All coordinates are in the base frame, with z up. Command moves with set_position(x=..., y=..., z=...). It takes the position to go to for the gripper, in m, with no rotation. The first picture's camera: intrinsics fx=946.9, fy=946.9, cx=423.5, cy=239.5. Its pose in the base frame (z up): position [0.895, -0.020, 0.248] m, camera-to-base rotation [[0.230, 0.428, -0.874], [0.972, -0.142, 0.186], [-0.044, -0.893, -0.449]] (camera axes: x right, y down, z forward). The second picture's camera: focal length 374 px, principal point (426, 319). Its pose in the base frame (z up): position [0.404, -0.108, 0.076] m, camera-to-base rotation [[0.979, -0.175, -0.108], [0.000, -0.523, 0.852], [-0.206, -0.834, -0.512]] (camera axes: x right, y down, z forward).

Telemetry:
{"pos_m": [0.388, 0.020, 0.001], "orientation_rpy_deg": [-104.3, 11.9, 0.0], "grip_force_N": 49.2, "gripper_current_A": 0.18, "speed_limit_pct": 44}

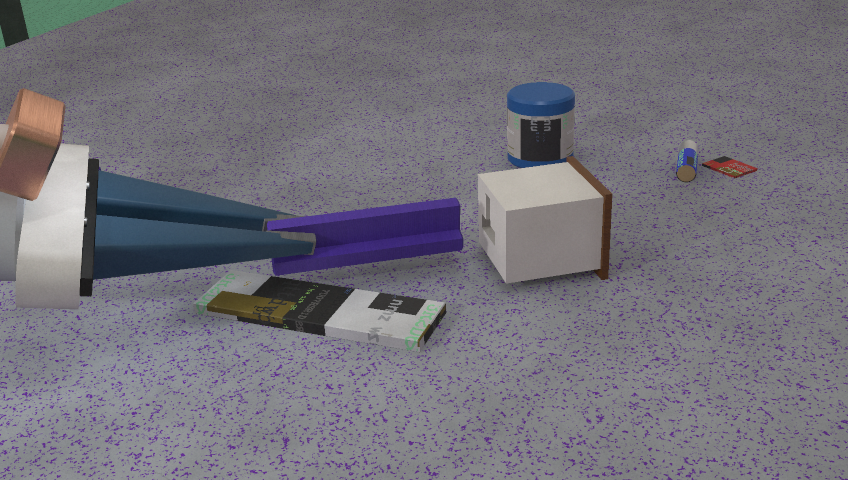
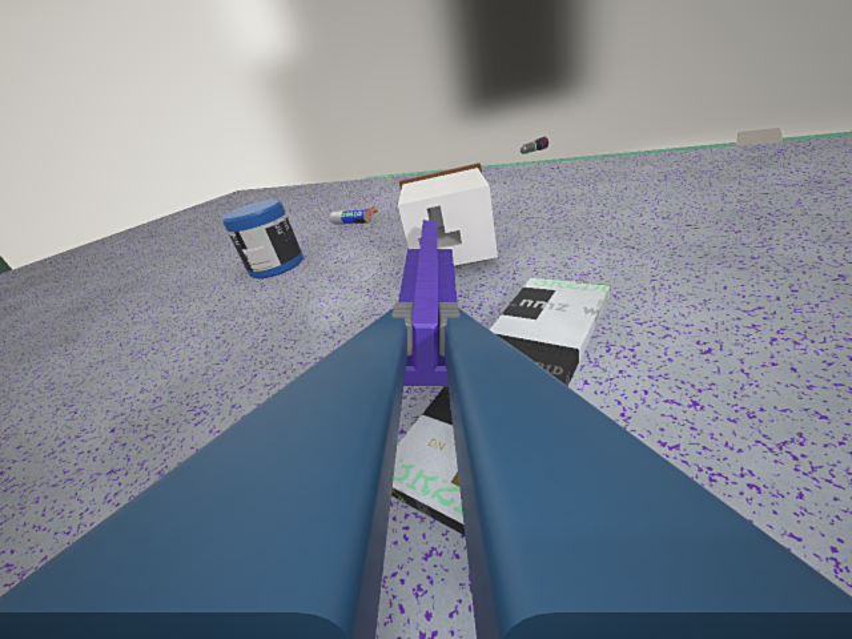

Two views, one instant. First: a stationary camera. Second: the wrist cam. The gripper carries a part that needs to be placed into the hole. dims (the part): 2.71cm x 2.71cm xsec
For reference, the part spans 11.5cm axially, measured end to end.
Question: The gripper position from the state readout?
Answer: [0.388, 0.020, 0.001]
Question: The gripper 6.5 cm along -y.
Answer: set_position(x=0.388, y=-0.045, z=0.001)
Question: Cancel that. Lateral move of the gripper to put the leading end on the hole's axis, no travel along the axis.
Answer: set_position(x=0.394, y=0.020, z=0.003)
